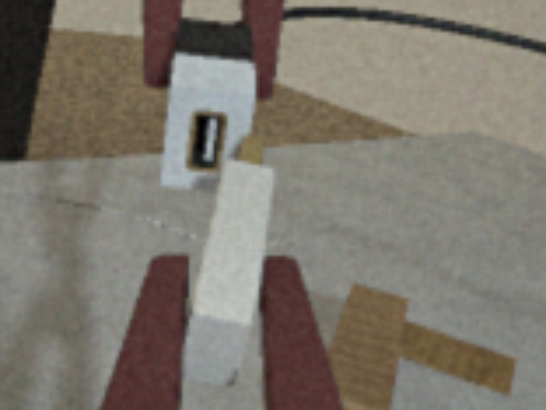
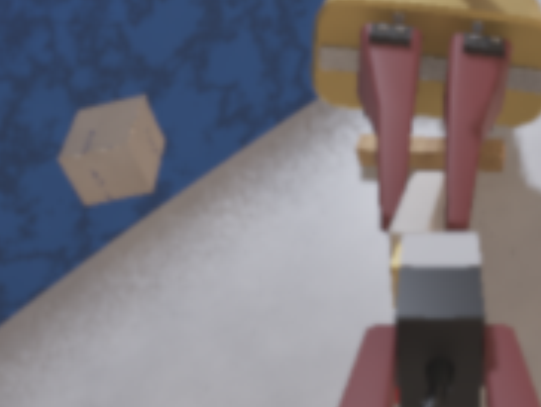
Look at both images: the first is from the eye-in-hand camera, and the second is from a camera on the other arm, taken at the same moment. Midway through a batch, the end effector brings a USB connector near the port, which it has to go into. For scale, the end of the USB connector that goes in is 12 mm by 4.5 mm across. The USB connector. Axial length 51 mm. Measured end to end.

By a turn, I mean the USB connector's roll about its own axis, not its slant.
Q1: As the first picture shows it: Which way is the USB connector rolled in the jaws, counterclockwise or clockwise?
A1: Clockwise
